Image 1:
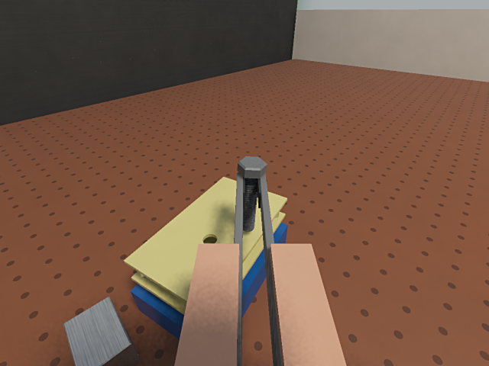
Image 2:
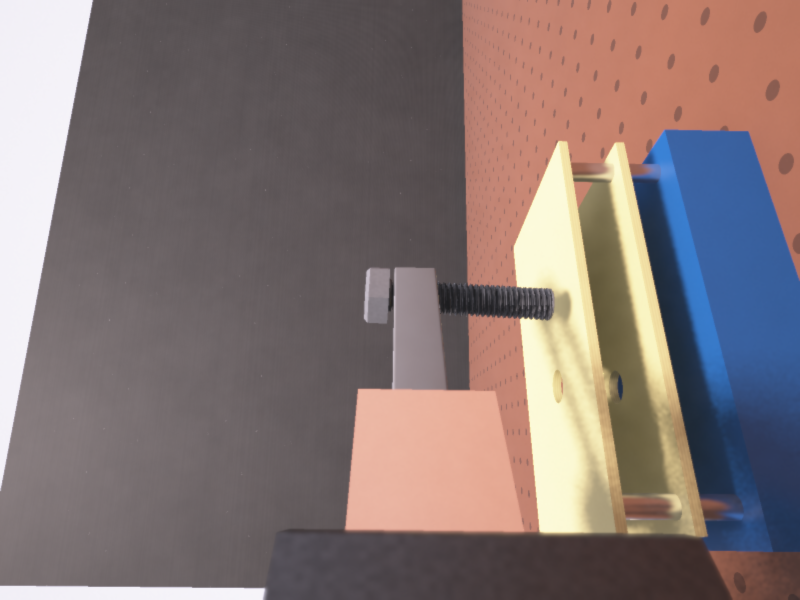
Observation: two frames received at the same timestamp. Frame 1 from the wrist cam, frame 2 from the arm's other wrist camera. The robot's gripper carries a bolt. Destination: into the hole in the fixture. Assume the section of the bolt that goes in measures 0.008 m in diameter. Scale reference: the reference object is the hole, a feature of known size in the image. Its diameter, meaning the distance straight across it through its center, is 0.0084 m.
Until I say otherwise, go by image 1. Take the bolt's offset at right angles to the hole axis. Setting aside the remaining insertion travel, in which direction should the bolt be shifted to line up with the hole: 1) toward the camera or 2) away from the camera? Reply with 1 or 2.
1
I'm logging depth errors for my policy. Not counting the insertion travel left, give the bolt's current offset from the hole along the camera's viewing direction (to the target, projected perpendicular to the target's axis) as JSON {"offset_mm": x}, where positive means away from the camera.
{"offset_mm": 3.0}
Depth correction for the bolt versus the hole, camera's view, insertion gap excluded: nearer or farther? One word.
nearer
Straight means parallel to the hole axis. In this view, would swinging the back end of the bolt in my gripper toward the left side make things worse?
No
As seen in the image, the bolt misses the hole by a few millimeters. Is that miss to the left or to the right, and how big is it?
To the right, 22.2 mm
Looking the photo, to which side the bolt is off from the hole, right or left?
Right
